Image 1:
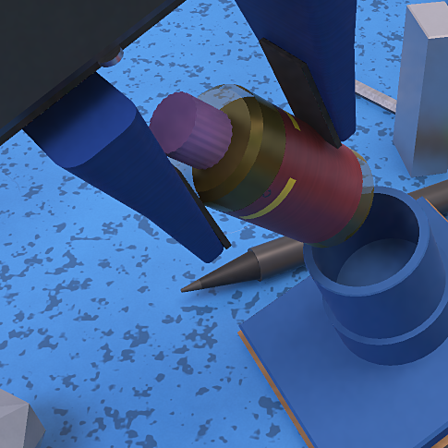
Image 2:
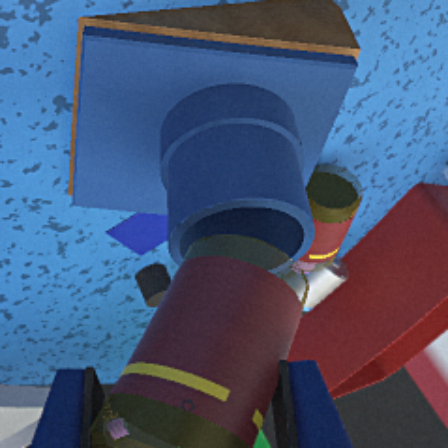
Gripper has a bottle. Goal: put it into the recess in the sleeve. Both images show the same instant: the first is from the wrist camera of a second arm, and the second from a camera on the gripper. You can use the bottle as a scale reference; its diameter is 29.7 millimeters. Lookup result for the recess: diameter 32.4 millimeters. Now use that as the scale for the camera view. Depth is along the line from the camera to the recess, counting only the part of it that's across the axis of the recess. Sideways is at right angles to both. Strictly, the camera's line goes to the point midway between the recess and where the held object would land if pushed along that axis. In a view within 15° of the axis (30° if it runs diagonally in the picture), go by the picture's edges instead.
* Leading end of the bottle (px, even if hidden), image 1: x=333, y=198
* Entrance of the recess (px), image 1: x=364, y=238
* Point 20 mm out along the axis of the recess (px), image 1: x=346, y=198
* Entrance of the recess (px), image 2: x=242, y=244
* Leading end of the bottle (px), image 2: x=249, y=269
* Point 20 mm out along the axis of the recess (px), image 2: x=250, y=311
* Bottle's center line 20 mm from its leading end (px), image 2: x=218, y=340
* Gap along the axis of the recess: 13 mm
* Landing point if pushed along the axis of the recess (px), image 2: x=243, y=225
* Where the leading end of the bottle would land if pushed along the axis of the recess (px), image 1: x=345, y=223
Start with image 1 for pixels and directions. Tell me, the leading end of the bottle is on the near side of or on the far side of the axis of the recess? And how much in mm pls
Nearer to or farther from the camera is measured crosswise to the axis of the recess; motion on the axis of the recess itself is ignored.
Far side, 8 mm
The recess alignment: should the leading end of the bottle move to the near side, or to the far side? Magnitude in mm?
Near side, 8 mm
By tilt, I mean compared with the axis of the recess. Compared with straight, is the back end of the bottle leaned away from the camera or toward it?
Toward the camera
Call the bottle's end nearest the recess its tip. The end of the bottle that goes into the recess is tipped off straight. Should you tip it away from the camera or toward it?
toward
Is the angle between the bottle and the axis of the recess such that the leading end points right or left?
Right
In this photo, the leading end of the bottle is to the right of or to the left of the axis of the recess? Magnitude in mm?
Left, 3 mm
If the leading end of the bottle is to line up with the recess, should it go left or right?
Right
